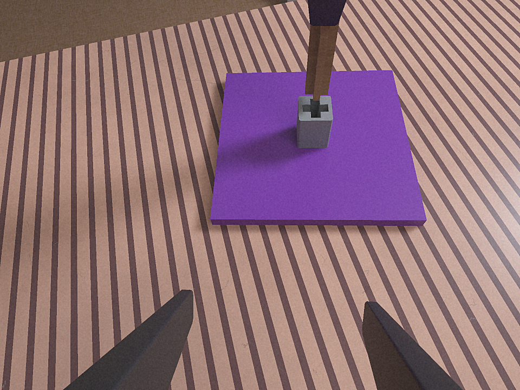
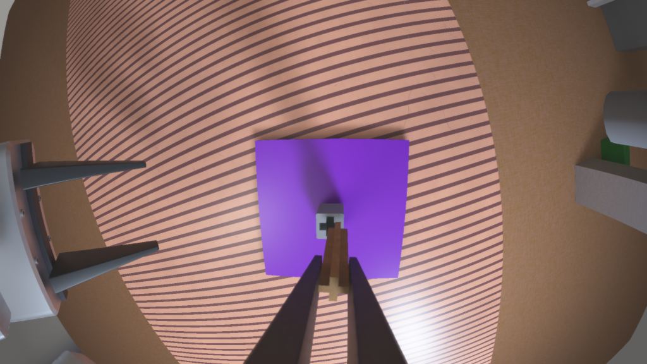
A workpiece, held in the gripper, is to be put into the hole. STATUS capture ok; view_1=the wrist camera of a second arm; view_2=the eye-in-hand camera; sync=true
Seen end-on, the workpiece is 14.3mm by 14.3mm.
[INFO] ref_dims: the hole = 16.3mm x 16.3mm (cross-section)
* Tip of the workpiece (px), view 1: [316, 92]
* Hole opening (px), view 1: [315, 108]
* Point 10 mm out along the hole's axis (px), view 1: [316, 96]
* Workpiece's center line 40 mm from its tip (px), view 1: [323, 36]
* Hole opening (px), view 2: [329, 226]
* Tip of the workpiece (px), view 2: [337, 230]
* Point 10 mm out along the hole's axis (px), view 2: [329, 231]
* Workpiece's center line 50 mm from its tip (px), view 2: [335, 264]
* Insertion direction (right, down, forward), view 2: [0.07, -0.22, 0.97]
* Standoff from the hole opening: 7 mm
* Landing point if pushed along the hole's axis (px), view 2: [337, 227]
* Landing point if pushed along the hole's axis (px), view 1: [315, 100]
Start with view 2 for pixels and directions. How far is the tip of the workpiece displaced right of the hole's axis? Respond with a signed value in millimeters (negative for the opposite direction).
6
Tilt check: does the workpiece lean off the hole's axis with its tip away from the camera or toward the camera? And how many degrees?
0°
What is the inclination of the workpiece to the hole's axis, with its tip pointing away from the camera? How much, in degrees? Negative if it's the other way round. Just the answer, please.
0
